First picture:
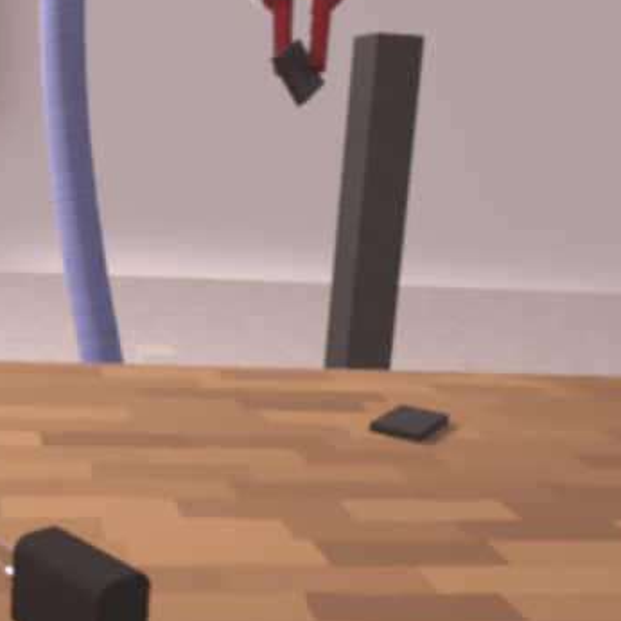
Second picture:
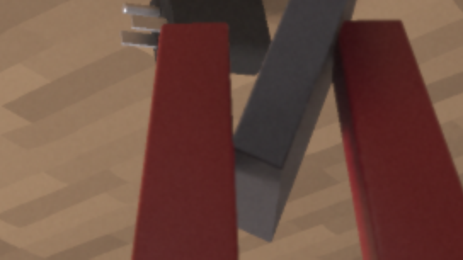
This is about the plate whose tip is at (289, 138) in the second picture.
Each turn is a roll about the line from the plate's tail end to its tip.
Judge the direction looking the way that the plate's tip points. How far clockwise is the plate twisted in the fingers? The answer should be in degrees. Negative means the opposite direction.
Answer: 24
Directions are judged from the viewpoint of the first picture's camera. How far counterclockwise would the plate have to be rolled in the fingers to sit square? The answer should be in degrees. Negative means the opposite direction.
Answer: -24
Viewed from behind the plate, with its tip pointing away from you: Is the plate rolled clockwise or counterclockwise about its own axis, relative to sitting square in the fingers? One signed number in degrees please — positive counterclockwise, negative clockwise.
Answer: -24
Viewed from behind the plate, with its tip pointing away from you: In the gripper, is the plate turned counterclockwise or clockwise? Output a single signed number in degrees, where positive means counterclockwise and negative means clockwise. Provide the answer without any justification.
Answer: -24
